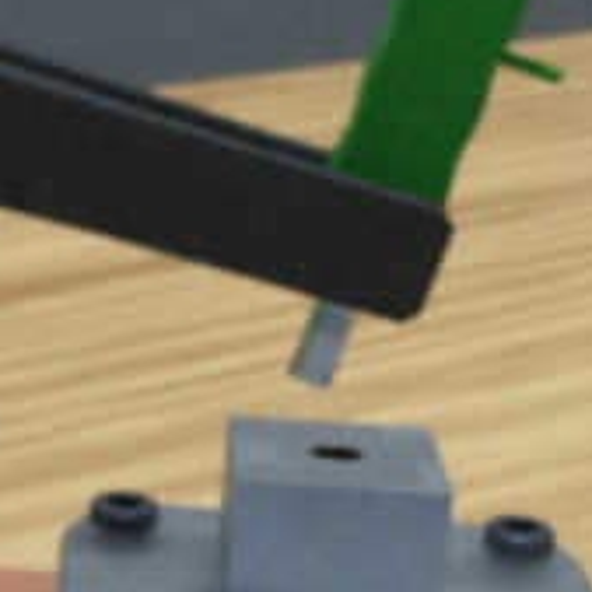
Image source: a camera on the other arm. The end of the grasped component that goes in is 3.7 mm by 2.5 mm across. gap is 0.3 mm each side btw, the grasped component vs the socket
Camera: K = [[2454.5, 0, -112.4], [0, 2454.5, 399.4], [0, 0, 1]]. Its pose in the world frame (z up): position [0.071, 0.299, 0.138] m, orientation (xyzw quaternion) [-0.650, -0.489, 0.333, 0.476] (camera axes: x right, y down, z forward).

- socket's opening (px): [336, 453]
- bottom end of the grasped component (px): [307, 380]
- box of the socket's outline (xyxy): [310, 446, 362, 460]
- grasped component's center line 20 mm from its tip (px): [399, 149]
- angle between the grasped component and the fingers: 90°
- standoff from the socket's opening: 6.2 mm
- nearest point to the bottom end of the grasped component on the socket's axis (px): [343, 381]
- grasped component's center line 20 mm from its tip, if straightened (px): [330, 139]
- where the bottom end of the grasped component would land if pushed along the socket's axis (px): [301, 452]
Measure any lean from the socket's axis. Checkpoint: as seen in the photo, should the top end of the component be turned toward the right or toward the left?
left
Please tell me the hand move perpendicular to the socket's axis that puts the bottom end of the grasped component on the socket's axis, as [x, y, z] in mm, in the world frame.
[0.8, 2.8, 0.0]
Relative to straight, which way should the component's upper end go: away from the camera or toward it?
Its upper end should go toward the camera.
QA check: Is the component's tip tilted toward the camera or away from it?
The tip is tilted 6° toward the camera.
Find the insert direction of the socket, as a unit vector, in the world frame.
[0.00, 0.00, -1.00]
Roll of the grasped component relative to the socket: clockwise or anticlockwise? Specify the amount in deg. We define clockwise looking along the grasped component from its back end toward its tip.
Hard to tell from this view: somewhere between 22° clockwise and 14° anticlockwise. I'd look again from closer, or from another side.
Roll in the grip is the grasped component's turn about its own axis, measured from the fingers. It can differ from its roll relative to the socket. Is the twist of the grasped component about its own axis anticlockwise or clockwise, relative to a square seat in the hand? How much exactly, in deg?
Hard to tell from this view: probably between 25° clockwise and 11° anticlockwise. A closer look or another angle would help.
